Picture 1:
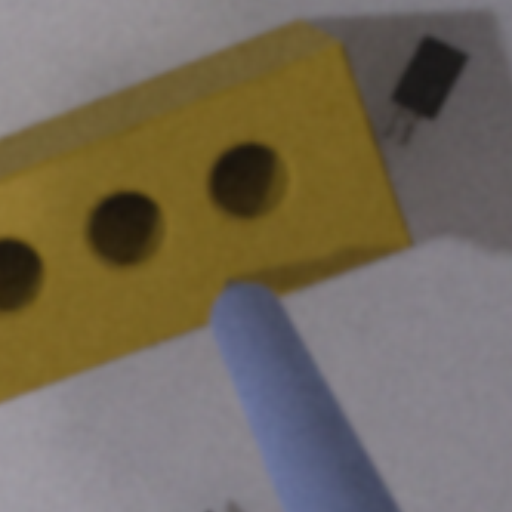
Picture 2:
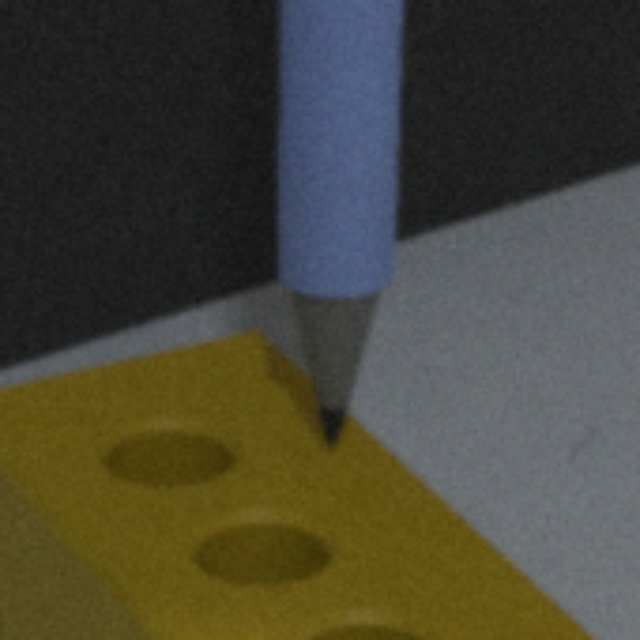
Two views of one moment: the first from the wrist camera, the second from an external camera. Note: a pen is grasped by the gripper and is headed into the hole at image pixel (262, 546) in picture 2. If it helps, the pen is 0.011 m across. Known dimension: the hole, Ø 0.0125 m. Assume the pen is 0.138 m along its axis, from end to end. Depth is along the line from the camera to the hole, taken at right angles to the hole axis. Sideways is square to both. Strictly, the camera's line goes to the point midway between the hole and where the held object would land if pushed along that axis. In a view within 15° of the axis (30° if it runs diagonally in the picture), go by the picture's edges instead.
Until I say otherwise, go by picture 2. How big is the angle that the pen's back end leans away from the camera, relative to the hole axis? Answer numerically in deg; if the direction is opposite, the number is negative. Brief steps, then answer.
Leading end at (332, 441)
30 mm back along its center line: (338, 152)
If it were straight, that would be at (332, 153)
The difference has a component of 1.3 px further from the camera
At about 4.38 px/mm, that's 1.3 / 4.38 = 0.3 mm
Its back end leans asin(0.3 / 30) = 1° that way, so its leading end points nearer to the camera
Final answer: 1

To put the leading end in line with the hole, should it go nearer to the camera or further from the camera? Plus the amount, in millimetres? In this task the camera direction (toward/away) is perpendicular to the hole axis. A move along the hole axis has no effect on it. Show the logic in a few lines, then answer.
Picture 2: leading end at (332, 441), hole at (262, 546)
Picture 1: leading end at (229, 281), hole at (128, 229)
Let g be the gap along the axis, d the offset away from picture 2's camera, and s the offset to the right in picture 2
s ≈ 6.7 mm
In picture 2 it looks 10.1 mm out along the axis: 0.87 g + 0.5 d - 0.01 s = 10.1
In picture 1 it looks 13.5 mm across the axis (right is positive): 0.94 d - 0.34 s = 13.5
Solving: g = 2.0 mm, d = 16.8 mm
Final answer: nearer, 16.8 mm

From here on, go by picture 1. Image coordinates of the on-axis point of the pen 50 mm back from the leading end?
(289, 406)

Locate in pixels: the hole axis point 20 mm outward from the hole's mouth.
(137, 265)

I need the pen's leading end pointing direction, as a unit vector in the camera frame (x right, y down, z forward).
[-0.01, -0.25, 0.97]

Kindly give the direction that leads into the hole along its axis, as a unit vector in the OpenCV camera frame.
[0.00, -0.24, 0.97]

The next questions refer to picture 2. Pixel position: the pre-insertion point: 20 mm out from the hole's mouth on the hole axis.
(259, 353)

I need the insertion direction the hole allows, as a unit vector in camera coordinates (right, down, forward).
[0.00, 0.84, 0.55]

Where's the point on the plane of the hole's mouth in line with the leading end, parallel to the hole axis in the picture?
(332, 460)

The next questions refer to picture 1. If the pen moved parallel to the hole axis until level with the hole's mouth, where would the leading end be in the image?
(227, 277)
